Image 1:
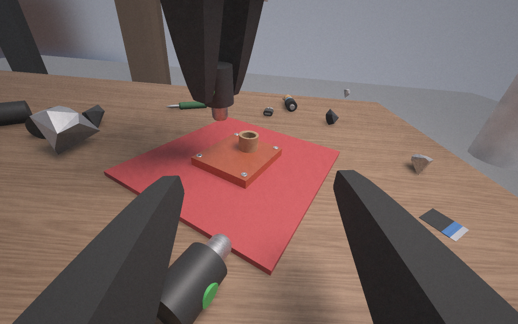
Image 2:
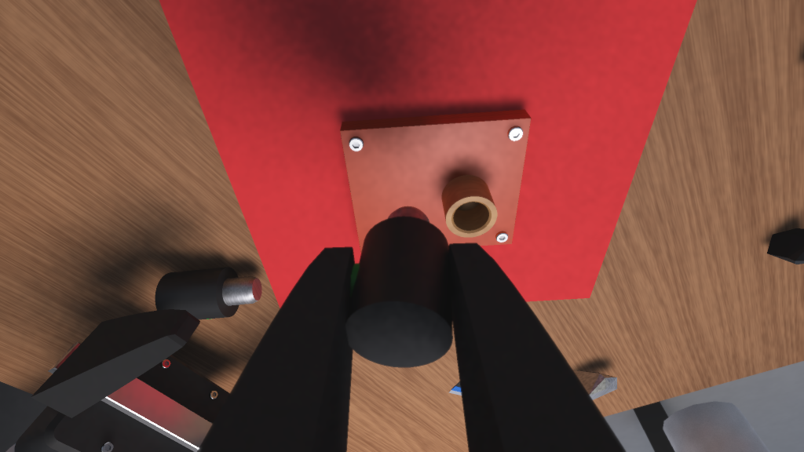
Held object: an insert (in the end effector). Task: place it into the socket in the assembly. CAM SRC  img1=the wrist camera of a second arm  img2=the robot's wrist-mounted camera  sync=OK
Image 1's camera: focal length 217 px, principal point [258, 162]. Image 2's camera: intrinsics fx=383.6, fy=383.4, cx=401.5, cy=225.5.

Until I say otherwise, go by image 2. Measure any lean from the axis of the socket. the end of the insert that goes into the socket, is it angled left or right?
right

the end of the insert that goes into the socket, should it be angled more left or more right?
left

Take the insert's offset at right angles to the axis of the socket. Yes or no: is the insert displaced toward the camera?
Yes

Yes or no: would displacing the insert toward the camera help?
No
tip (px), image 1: [220, 118]
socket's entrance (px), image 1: [248, 134]
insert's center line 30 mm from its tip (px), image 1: [217, 84]
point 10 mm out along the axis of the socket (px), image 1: [249, 125]
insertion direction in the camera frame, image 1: [-0.08, 0.84, 0.53]
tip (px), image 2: [408, 220]
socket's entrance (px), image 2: [471, 217]
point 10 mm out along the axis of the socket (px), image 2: [475, 233]
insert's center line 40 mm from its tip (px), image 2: [399, 318]
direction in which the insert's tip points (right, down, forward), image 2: [0.07, -0.62, 0.78]
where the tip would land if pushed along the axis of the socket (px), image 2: [406, 187]
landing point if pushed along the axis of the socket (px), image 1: [220, 138]
